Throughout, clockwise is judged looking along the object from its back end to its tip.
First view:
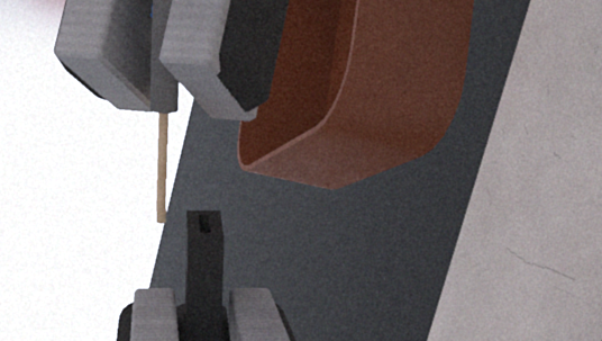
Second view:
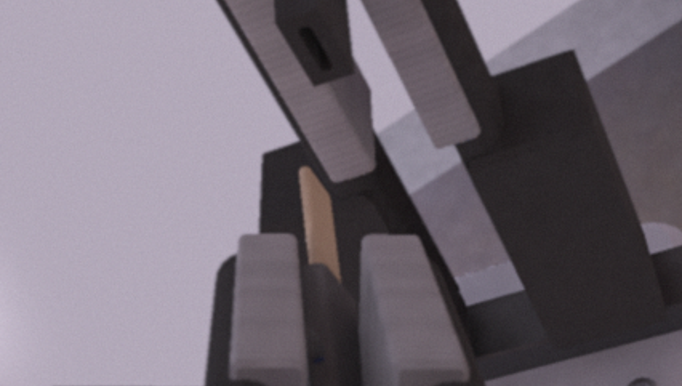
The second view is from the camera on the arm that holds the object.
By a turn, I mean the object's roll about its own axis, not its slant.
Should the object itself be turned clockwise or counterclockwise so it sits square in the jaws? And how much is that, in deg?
26 degrees clockwise
